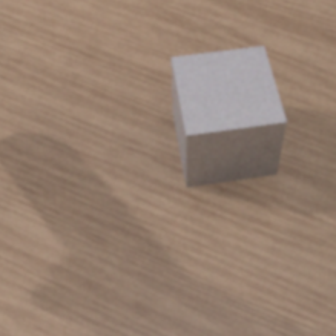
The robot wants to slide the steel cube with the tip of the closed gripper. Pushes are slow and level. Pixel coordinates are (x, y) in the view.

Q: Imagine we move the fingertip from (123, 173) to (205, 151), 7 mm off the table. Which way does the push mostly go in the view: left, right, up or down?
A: right

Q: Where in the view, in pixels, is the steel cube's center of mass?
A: (225, 117)

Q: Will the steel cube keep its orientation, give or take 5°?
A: No.
